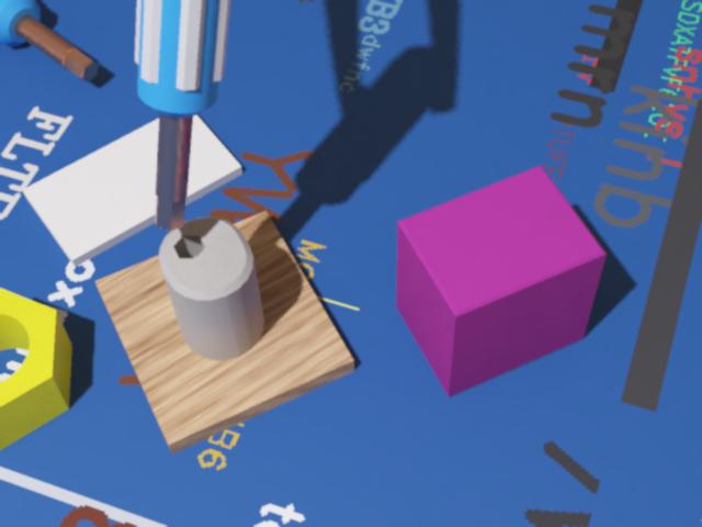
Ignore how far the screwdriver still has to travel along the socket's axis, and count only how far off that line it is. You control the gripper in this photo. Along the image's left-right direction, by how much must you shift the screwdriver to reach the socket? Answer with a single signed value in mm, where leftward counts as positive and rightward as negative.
-3.7 mm
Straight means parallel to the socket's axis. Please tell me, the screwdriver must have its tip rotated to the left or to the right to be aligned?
To the right.
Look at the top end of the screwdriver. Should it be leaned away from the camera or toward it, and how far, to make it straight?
Toward the camera, 14.7 degrees
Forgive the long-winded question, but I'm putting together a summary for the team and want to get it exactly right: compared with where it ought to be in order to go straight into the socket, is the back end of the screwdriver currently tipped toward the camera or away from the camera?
Away
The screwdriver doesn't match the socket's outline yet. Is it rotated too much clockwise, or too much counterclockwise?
It's rotated too much clockwise.
